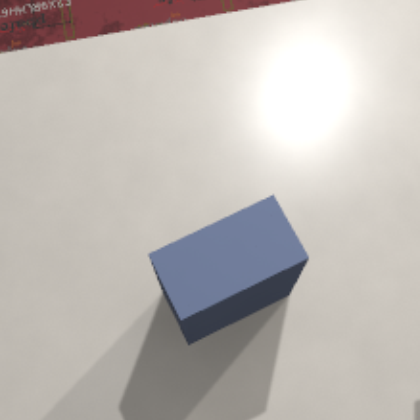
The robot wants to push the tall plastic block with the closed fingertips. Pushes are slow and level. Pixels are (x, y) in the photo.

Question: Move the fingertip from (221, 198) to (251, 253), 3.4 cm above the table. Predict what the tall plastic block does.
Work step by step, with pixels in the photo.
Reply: In the photo, it goes mostly down.
The center of mass is at (226, 277).
The push's line passes right of the center of mass.
Pushing down, right of the center of mass, turns it clockwise.
Answer: It slides, and turns clockwise by about 30° (seen from above).
